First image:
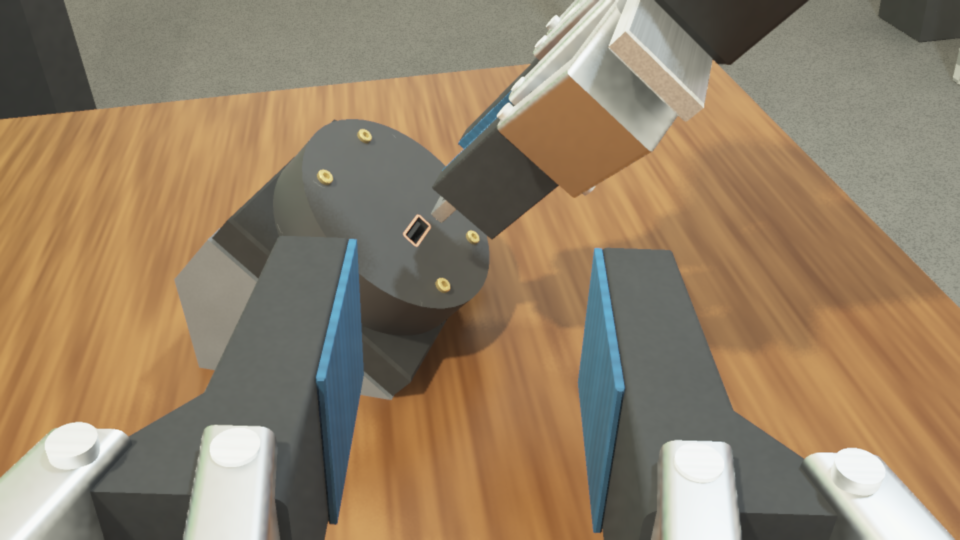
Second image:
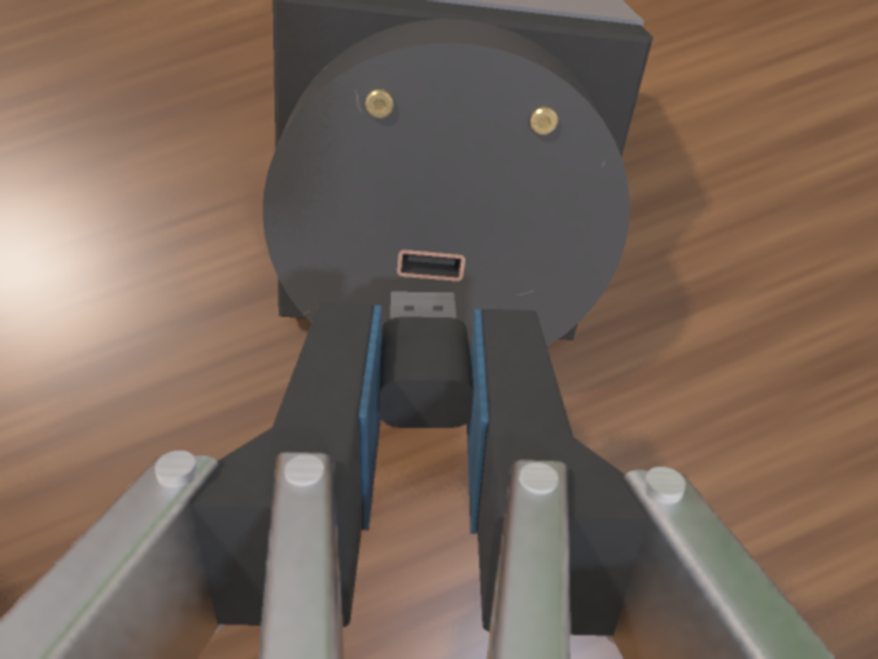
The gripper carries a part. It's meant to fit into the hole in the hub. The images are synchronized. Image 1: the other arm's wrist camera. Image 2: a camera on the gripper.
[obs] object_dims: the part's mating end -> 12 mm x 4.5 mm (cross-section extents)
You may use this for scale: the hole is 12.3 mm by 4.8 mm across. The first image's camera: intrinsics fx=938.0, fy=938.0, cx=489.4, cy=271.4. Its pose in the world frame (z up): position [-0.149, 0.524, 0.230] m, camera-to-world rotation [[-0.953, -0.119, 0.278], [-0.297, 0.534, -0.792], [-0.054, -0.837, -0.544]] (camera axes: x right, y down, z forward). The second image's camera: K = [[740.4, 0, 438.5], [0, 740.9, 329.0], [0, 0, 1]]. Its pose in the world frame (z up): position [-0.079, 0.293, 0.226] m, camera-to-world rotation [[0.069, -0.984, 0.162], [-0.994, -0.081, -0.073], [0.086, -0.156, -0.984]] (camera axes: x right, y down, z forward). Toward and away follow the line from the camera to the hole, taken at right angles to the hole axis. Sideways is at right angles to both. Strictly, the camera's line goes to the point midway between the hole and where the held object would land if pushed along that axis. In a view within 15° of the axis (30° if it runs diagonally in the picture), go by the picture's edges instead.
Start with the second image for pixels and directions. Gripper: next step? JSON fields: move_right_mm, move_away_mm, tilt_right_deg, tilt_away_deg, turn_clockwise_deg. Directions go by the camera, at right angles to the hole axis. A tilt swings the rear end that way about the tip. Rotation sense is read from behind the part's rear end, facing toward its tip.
{"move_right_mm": 1.7, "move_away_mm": 0.2, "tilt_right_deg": -2, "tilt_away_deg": 0, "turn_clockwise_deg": 4}
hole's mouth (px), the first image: (417, 230)
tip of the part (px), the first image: (440, 209)
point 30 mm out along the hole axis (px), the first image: (474, 176)
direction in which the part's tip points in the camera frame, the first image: [-0.64, 0.53, 0.56]
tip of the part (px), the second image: (422, 301)
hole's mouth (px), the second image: (431, 265)
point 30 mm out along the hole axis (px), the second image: (431, 353)
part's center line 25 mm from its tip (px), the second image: (426, 385)
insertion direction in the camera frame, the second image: [-0.01, -0.58, 0.82]
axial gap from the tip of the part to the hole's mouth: 13.8 mm
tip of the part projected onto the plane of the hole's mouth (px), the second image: (422, 264)
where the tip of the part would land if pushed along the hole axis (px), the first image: (415, 233)
